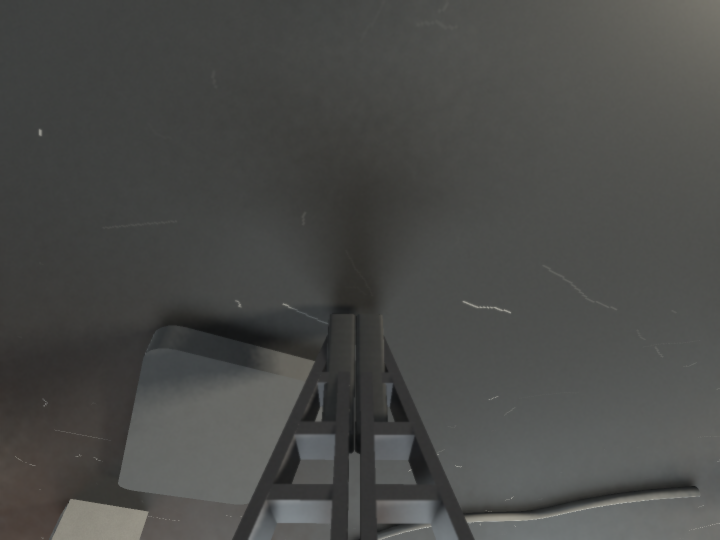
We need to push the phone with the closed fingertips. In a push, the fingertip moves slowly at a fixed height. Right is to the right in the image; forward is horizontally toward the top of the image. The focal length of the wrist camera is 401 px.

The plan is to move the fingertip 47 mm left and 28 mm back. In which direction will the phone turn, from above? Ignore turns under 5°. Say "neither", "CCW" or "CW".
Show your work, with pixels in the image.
The push goes from (355, 326) to (228, 373).
In the image, it goes mostly left.
The center of mass is at (215, 440).
The push's line passes above the center of mass.
Pushing left, above the center of mass, turns it counterclockwise.
Answer: CCW

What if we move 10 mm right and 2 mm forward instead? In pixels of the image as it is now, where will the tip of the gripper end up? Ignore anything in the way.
(387, 322)
